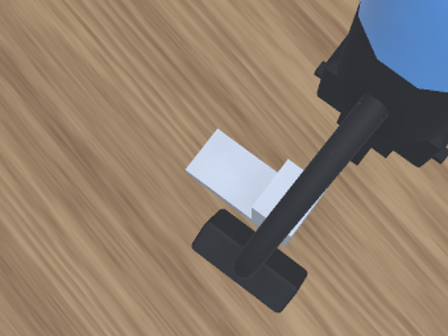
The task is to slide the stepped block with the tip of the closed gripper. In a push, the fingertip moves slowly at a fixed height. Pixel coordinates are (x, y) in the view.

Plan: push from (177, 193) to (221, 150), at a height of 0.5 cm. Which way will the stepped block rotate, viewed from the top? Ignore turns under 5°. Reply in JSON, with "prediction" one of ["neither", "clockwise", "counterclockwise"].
{"prediction": "clockwise"}
